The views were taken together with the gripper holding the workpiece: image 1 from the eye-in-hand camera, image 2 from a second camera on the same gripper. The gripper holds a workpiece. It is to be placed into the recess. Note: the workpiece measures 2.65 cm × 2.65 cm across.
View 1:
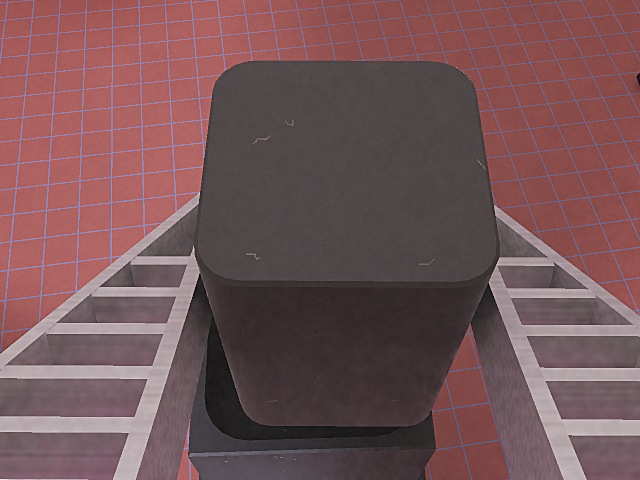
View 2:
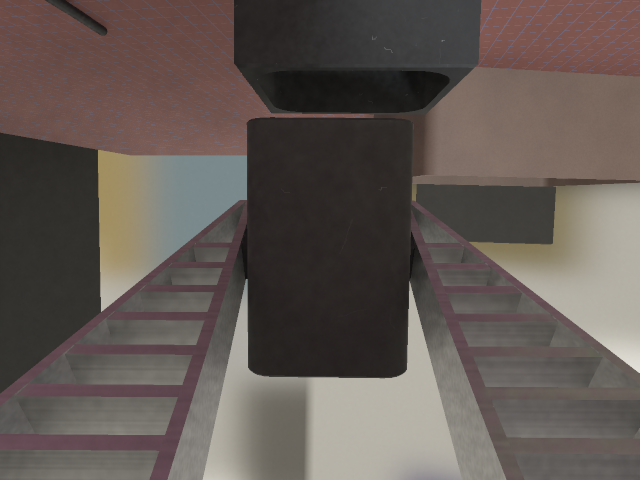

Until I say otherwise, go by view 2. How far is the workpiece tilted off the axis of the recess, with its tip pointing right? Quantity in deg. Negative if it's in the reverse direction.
0

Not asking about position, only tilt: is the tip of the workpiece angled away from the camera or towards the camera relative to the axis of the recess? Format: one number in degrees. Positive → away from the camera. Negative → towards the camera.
-1

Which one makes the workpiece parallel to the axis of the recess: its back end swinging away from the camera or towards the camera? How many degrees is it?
Towards, 1°

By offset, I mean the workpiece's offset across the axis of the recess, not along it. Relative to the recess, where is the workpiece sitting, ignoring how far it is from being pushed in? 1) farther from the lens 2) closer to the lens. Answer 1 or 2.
2

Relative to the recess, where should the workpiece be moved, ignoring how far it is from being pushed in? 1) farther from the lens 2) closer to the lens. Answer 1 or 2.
1

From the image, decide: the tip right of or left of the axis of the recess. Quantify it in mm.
Left, 3.8 mm

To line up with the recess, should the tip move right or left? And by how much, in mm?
Right, 3.8 mm

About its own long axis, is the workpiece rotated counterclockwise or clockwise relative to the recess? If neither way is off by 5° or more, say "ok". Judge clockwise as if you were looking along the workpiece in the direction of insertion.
ok

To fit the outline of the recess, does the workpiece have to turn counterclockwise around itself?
Yes
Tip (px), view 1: (336, 335)
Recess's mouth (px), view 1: (309, 336)
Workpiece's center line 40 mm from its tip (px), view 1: (345, 160)
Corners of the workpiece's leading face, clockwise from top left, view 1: (250, 255), (422, 256), (436, 427), (237, 426)
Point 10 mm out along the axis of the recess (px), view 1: (309, 308)
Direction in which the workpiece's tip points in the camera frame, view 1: [0.00, 0.53, 0.85]
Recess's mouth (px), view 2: (350, 95)
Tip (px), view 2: (328, 130)
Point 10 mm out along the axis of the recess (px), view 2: (349, 150)
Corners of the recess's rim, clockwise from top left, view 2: (249, 70), (460, 70), (419, 113), (277, 112)
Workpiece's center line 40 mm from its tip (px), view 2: (326, 347)
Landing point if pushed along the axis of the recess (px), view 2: (329, 91)
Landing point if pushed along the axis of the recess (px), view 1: (335, 352)

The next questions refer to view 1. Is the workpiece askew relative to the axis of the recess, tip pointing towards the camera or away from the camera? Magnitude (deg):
Towards, 1°

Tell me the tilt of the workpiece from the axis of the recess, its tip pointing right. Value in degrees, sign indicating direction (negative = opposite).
0
